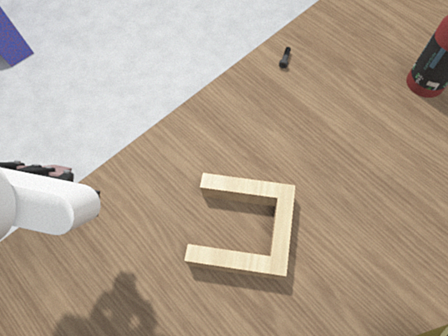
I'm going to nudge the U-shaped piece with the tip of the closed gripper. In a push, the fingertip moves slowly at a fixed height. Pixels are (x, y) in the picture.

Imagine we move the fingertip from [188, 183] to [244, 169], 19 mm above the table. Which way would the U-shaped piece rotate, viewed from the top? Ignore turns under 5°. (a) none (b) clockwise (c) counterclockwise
b
